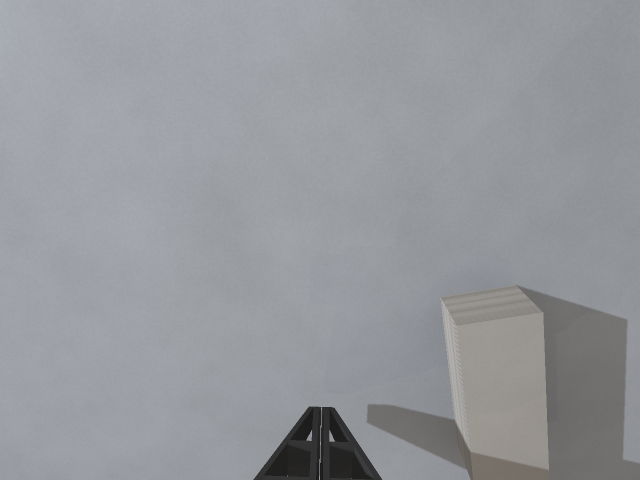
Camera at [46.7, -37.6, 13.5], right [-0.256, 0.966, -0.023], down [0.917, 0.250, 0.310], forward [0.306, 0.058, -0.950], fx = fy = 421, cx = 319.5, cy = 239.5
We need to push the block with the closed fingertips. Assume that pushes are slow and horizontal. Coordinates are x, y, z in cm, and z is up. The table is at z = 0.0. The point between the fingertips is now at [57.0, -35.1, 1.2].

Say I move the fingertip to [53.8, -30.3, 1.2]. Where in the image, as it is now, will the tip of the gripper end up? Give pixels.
[482, 375]

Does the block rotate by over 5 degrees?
Yes
